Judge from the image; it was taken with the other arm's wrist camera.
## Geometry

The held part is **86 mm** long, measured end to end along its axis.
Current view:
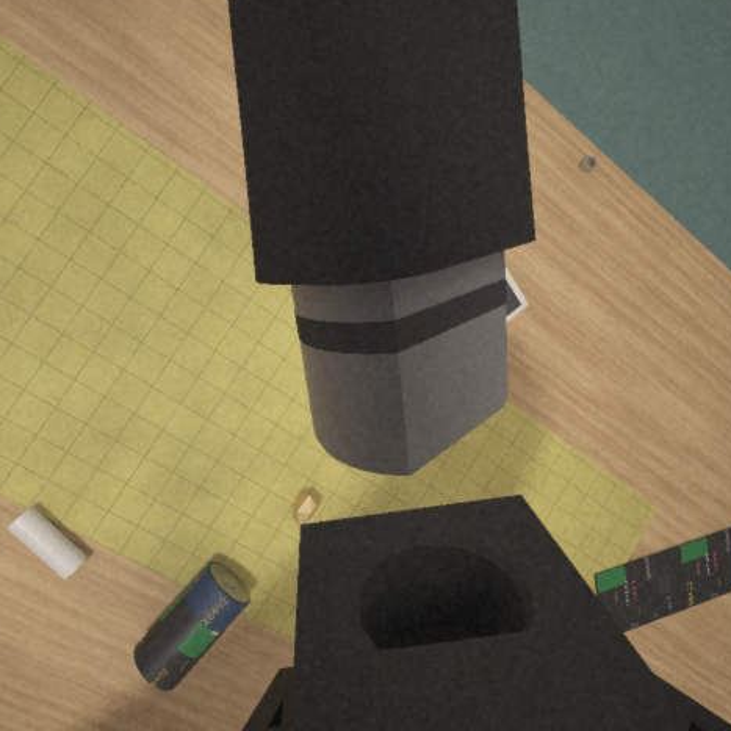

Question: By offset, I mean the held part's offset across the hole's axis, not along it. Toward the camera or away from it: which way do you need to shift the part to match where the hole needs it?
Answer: Away
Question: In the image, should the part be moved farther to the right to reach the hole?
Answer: Yes
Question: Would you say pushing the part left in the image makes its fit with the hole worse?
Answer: Yes
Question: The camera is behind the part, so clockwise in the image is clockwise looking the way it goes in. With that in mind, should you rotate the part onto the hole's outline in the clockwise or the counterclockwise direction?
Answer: Rotate it in the clockwise direction.
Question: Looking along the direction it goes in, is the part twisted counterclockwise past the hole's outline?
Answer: Yes.
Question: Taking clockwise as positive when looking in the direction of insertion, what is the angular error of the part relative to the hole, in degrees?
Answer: -42°
